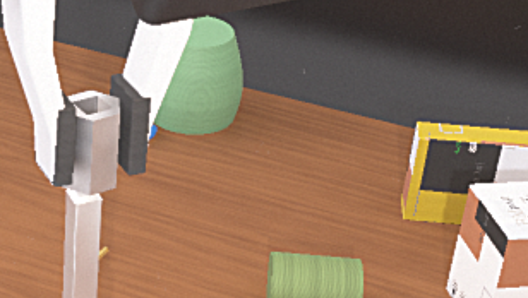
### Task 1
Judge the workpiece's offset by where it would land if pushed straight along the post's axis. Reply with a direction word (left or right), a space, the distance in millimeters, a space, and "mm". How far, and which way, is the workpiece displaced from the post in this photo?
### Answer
right 1.9 mm
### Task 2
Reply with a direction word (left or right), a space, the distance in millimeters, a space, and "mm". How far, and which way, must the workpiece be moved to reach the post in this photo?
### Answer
left 1.9 mm
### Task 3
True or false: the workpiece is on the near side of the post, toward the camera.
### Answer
True
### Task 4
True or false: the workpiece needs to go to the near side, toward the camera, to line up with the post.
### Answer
False
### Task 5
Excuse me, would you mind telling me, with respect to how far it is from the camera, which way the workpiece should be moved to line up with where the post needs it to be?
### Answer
Farther from the camera
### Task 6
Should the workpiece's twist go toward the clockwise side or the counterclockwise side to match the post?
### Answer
clockwise
